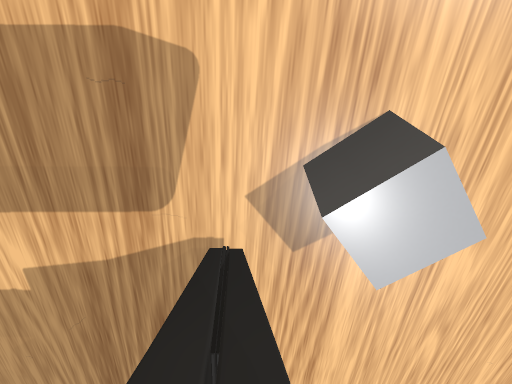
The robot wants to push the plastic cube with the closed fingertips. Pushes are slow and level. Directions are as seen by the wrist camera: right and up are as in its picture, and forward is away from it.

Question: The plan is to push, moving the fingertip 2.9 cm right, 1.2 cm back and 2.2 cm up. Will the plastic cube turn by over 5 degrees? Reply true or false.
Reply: true

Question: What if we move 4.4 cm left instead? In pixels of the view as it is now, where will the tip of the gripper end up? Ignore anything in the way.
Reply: (62, 271)
